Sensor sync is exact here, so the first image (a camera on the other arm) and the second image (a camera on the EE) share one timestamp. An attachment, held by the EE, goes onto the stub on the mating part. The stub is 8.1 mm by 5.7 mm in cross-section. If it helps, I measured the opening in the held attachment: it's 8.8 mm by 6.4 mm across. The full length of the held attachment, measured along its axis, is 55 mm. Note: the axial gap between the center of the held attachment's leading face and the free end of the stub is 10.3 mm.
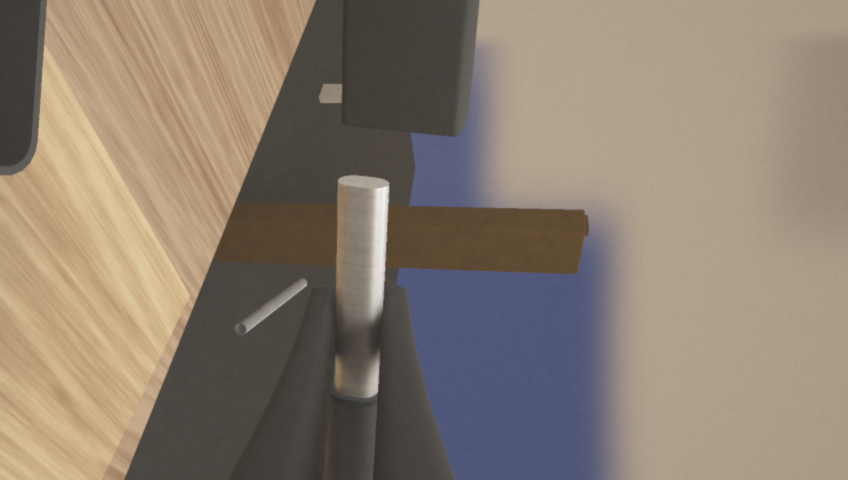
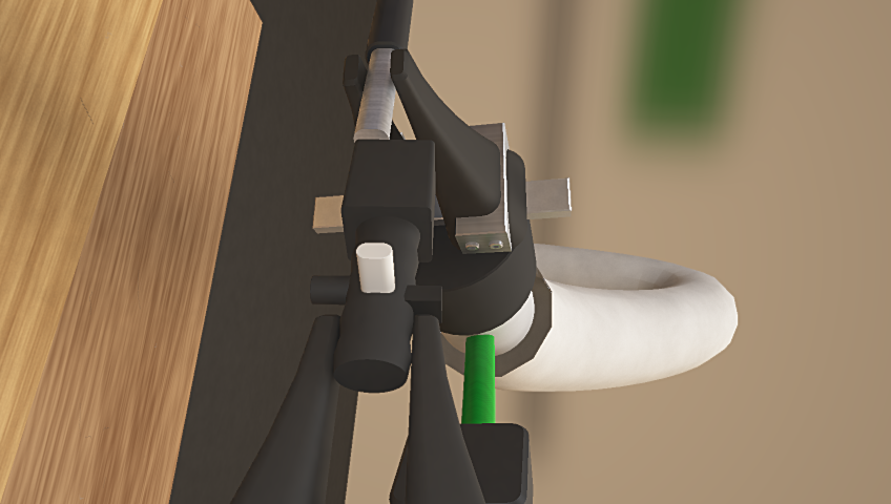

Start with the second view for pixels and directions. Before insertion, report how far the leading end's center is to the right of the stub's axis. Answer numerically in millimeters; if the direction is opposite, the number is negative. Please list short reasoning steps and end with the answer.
Leading end at [396, 166], stub at [371, 139]
Gap along the axis ≈ 10.3 mm
Pushed straight on, it lands at [399, 139]
Its miss has a component of 28.1 px to the right
Scale that way ≈ 4.37 px/mm
Offset = 28.1 / 4.37 = 6.4 mm
=> +6.4
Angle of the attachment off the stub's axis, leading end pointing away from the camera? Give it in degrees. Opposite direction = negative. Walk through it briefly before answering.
If it were straight, the attachment would be seen about 37° from end-on
It's seen about 37° from end-on
Its tail end leans 37 - 37 = 0°
=> 0
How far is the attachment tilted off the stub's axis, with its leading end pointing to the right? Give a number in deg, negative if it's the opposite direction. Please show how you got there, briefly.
Leading end at [396, 166]
50 mm back along its center line: [373, 351]
If it were straight, that would be at [374, 351]
The difference has a component of 1.1 px to the left
At about 6.19 px/mm, that's 1.1 / 6.19 = 0.2 mm
Its tail end leans asin(0.2 / 50) = 0° that way
=> 0
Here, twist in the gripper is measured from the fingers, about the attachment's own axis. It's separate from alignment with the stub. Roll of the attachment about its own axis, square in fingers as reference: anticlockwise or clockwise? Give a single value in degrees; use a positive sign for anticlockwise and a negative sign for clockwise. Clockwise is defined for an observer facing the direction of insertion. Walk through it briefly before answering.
Across its leading end, its midline runs from [357, 166] to [435, 167]
Square in the fingers, that would run from [357, 166] to [435, 167]
So it's rolled about 0°
=> 0
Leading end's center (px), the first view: [408, 121]
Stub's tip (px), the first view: [363, 181]
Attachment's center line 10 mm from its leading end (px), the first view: [412, 52]
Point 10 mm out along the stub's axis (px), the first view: [365, 118]
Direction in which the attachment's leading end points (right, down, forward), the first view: [-0.07, 0.92, 0.39]
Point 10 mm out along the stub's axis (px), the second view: [366, 165]
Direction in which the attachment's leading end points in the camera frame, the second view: [0.02, -0.70, 0.72]
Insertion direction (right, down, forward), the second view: [0.01, -0.70, 0.72]
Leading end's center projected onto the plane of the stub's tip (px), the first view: [404, 186]
